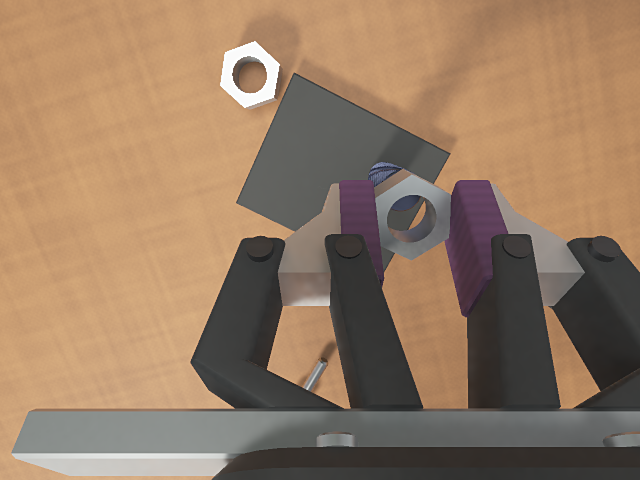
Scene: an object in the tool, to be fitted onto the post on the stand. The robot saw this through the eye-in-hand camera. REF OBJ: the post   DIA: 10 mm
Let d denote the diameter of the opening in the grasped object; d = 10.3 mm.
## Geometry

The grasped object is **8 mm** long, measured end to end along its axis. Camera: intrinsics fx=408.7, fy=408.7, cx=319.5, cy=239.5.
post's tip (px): [401, 191]
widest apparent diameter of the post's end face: 42 px
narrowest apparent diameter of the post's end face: 40 px
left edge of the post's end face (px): [380, 191]
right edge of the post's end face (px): [422, 191]
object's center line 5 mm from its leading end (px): [407, 214]
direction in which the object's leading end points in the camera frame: [-0.02, -0.31, 0.95]
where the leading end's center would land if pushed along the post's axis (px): [401, 207]

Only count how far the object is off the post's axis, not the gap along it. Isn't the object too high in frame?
No
